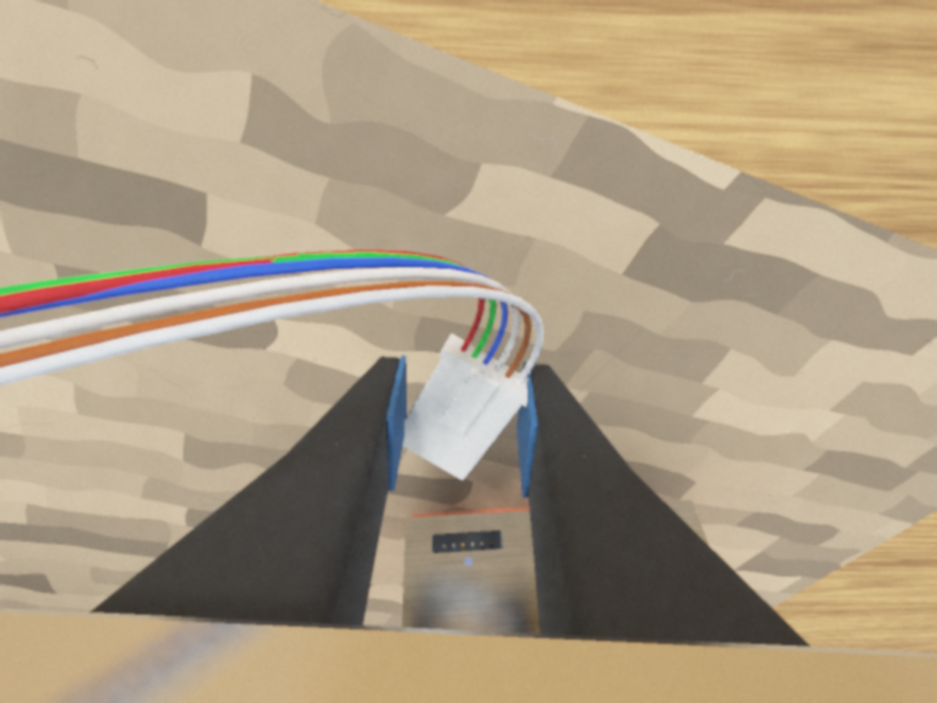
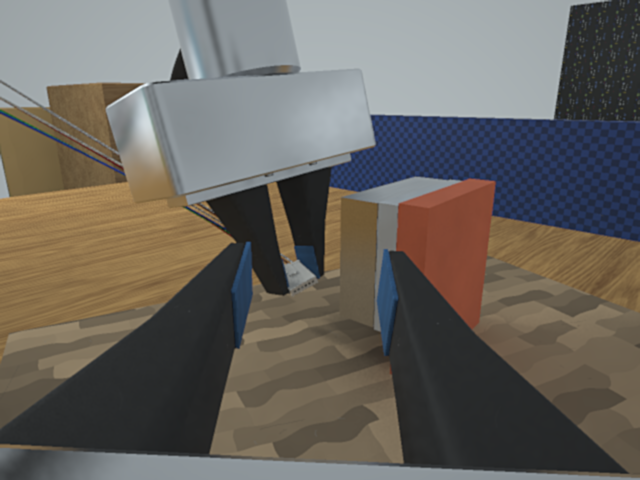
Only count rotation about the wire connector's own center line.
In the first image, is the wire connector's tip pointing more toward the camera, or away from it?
Away

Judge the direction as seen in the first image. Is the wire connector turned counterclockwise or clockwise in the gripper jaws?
Clockwise
